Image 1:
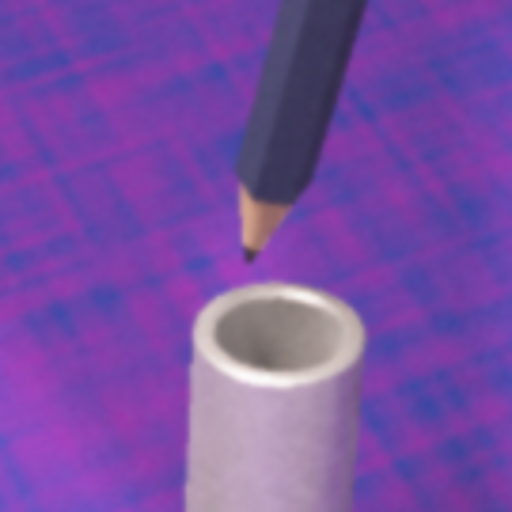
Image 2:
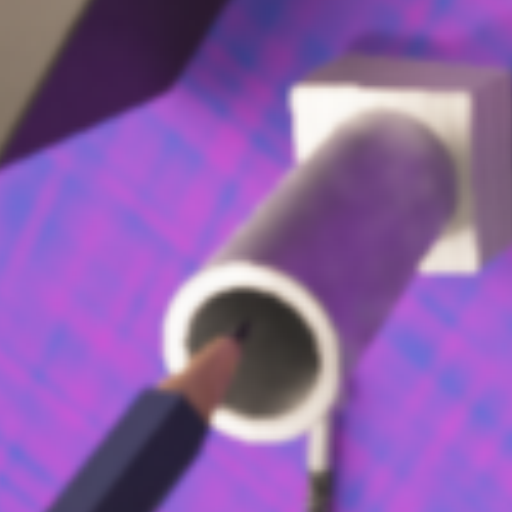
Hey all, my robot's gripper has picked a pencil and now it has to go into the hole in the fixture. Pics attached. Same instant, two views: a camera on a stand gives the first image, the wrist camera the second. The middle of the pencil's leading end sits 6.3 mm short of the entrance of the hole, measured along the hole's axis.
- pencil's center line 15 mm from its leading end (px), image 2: (178, 413)
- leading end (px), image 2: (247, 324)
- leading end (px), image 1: (248, 260)
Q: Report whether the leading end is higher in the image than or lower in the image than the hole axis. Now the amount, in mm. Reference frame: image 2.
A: 6 mm higher
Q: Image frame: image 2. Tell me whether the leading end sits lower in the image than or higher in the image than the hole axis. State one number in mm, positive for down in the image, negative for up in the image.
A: -6
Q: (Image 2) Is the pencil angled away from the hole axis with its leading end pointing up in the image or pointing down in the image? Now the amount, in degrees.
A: 17° up
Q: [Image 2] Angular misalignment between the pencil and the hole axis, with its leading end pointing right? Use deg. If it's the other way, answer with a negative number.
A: 14
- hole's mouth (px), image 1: (280, 330)
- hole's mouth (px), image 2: (253, 355)
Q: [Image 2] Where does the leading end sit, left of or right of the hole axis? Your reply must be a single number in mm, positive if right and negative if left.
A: 2
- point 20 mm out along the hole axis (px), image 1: (290, 180)
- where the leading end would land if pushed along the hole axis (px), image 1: (245, 306)
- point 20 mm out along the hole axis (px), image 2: (199, 425)
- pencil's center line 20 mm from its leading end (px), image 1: (279, 155)
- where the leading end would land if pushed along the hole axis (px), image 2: (263, 304)
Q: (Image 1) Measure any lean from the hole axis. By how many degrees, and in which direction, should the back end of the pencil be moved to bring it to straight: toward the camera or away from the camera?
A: 21°, away from the camera
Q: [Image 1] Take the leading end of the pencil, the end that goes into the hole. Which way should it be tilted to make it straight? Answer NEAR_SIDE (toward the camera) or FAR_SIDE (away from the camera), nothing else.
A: NEAR_SIDE
